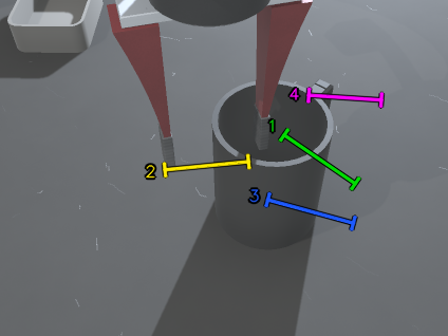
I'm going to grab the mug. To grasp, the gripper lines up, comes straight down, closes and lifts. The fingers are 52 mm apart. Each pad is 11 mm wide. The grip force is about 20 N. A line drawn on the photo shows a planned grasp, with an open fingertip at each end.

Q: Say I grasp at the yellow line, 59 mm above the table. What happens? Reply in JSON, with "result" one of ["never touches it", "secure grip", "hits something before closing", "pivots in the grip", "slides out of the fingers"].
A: {"result": "secure grip"}
